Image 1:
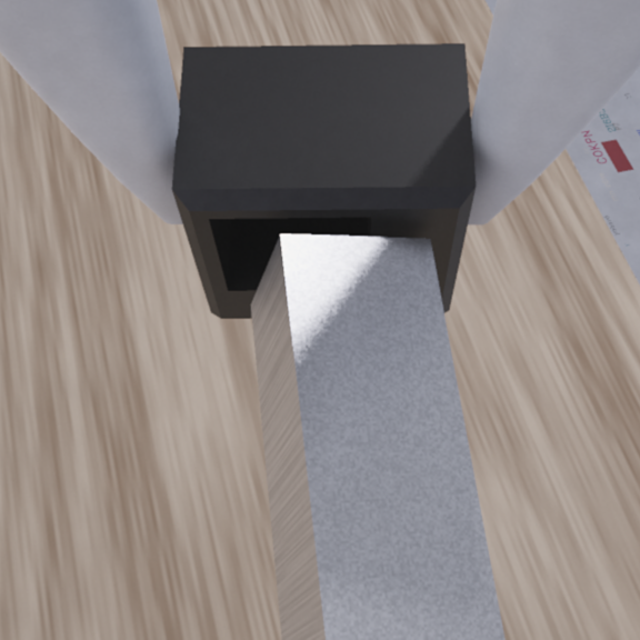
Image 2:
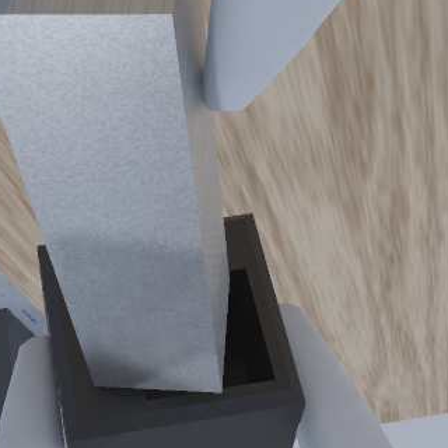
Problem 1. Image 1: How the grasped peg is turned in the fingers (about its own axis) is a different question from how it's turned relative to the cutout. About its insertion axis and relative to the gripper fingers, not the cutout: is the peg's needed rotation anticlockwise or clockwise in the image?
anticlockwise
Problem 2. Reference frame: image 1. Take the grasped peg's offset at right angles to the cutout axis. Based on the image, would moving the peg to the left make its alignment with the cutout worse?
No
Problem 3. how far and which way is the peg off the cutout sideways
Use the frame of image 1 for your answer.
7 mm right
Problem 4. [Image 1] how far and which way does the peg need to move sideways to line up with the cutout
7 mm left
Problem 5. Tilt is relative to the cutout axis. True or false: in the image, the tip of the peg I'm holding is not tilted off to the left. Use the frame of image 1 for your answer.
False
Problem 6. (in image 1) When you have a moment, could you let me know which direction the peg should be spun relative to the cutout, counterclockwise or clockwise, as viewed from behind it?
Counterclockwise
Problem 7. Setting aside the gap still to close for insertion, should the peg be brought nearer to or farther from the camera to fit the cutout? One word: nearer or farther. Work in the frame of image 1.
farther
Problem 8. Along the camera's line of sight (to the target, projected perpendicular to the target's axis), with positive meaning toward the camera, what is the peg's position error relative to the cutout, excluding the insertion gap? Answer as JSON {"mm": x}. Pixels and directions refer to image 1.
{"mm": 1}
